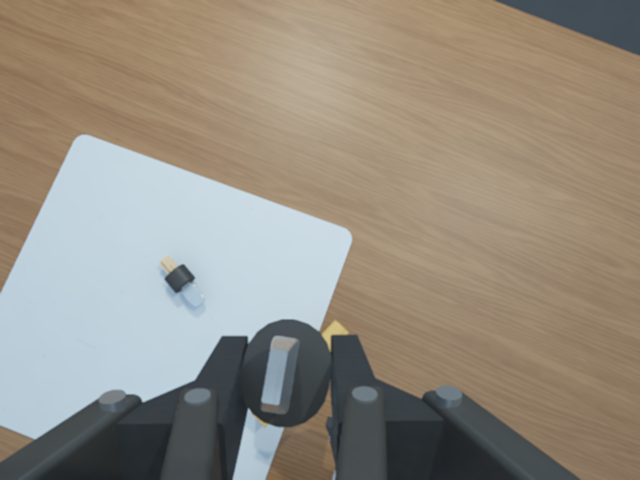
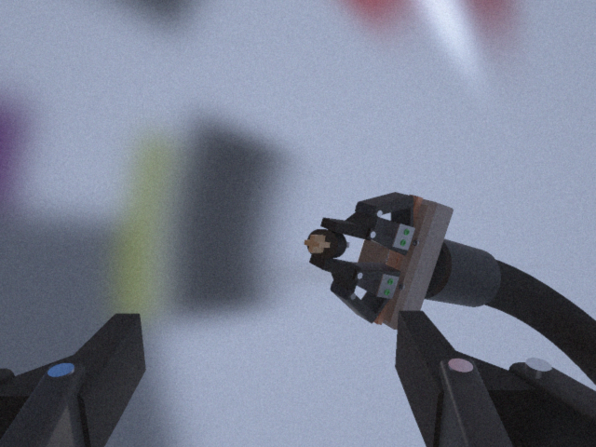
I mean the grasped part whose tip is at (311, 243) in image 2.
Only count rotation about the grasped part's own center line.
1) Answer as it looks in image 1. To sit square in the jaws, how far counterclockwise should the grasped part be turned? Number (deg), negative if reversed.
+9
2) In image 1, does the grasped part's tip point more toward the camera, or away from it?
away
